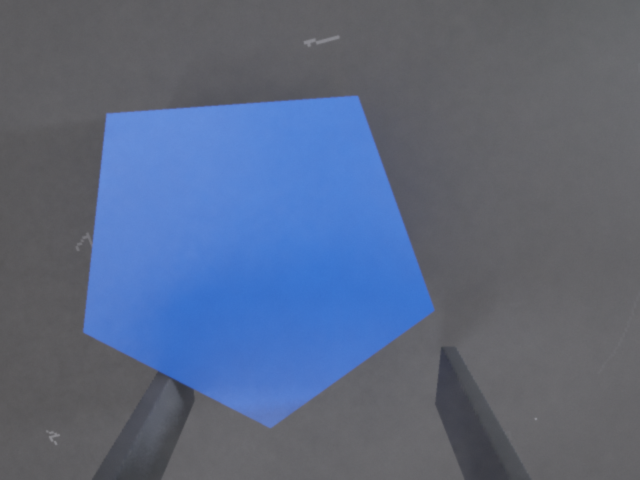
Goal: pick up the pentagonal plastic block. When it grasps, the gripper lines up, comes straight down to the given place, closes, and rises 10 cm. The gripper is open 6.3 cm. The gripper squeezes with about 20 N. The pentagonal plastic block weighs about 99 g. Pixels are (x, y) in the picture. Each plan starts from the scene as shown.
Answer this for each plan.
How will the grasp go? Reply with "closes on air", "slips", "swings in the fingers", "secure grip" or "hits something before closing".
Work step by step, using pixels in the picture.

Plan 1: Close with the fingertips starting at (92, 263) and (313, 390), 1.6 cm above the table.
Way in: clear.
The fingers overlap it by 1.5 cm from their tips.
Width at the pads: 5.3 cm
Once gripped, the pads press on it about 20° from head-on.
Weight: about 99 g
Center of mass: (260, 244), 2.7 cm horizontally from the middle of where it's gripped
The pads can hold that.
Answer: secure grip

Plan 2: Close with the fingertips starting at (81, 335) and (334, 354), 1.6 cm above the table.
Way in: a finger hits the pentagonal plastic block at (341, 377).
Answer: hits something before closing

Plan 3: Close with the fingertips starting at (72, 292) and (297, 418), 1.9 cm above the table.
Way in: clear.
The fingers overlap it by 1.2 cm from their tips.
Width at the pads: 4.9 cm
Once gripped, the pads press on it about 20° from head-on.
Weight: about 99 g
Center of mass: (260, 244), 3.0 cm horizontally from the middle of where it's gripped
The pads can hold that.
Answer: secure grip
